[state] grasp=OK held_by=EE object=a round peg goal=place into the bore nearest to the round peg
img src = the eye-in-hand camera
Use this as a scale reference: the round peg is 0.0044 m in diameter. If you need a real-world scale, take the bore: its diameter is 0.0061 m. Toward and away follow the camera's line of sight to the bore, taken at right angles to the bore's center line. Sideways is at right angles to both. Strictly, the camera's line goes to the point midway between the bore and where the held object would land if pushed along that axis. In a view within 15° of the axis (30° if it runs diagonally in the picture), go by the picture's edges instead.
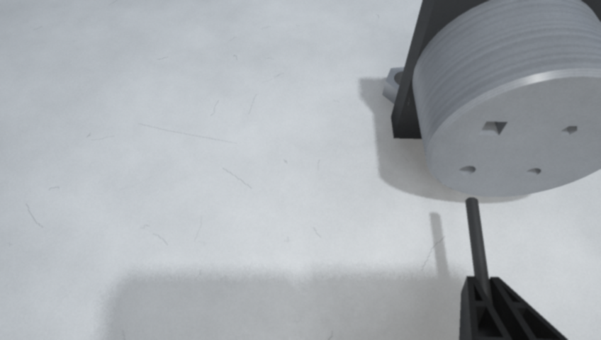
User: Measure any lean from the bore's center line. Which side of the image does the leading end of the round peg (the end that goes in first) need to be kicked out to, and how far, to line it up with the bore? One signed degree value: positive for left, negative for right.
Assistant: 6°

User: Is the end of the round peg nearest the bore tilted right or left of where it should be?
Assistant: right

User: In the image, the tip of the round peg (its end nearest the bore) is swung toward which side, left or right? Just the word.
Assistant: right

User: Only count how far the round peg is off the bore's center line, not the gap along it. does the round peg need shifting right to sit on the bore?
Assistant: yes

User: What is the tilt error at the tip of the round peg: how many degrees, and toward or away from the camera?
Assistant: 4° toward the camera

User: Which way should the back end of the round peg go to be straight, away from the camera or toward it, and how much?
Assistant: Toward the camera, 4 degrees.

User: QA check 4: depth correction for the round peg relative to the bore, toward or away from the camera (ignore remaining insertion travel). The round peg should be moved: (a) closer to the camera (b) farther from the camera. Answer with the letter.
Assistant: a
